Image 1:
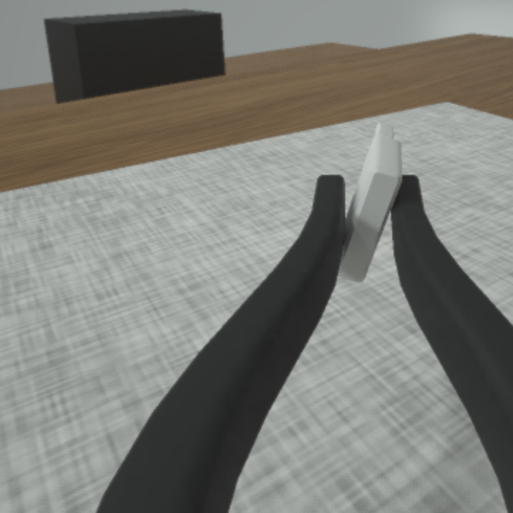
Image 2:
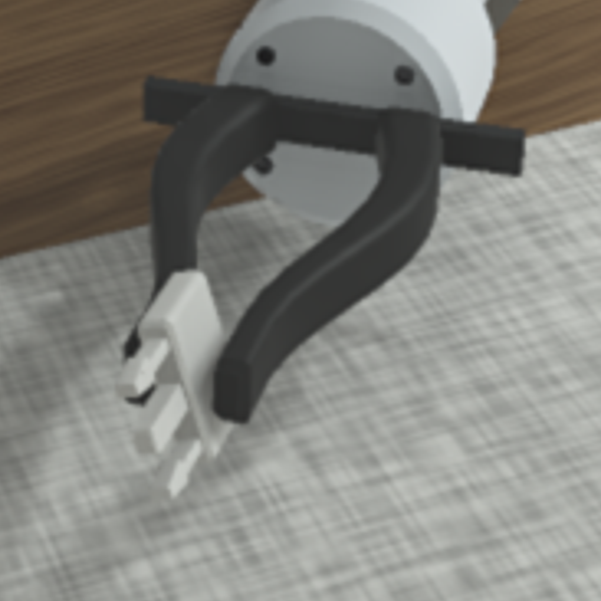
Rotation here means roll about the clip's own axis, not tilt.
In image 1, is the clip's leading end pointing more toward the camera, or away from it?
Away
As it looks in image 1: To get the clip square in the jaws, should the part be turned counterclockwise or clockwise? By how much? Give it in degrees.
18 degrees counterclockwise
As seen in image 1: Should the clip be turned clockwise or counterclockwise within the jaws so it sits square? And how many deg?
18 degrees counterclockwise
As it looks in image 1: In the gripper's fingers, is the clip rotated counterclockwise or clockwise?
Clockwise
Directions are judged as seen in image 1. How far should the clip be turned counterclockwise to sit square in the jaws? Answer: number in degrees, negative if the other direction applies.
18
